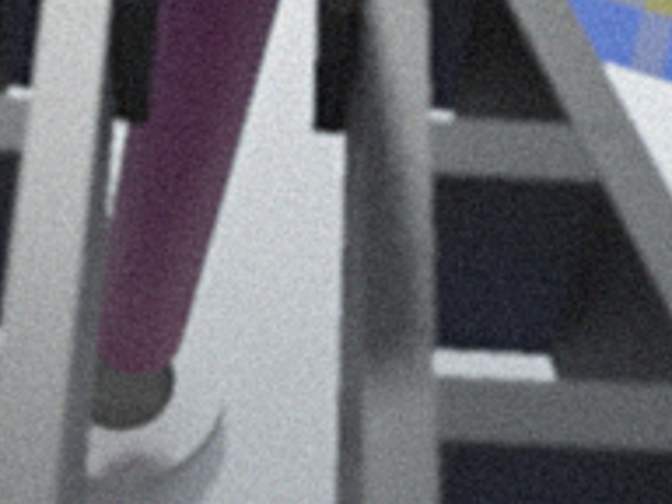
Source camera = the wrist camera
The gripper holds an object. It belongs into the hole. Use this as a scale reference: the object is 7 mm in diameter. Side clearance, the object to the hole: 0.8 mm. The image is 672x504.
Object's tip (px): (137, 330)
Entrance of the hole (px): (120, 378)
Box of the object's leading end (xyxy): [90, 285, 184, 375]
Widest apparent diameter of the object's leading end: 94 px
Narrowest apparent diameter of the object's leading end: 89 px
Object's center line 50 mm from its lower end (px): (206, 33)
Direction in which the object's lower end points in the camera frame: [-0.14, 0.44, 0.89]
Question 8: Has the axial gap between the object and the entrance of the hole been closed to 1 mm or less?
No
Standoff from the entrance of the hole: 7.5 mm
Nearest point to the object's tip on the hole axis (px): (122, 338)
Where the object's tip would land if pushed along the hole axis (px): (134, 370)
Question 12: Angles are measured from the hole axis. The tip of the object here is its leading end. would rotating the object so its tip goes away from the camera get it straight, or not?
no
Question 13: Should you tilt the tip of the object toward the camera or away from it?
toward
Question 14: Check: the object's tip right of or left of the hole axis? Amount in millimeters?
Right, 1.0 mm
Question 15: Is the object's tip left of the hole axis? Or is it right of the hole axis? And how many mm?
Right, 1.0 mm
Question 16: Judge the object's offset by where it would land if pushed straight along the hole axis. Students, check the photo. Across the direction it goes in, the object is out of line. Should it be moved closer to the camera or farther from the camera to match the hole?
Closer
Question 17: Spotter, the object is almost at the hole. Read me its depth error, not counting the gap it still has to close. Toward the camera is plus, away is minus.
-0.8 mm
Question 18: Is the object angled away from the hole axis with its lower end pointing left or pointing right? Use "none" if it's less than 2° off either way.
Left
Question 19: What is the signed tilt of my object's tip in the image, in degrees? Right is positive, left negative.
-3°
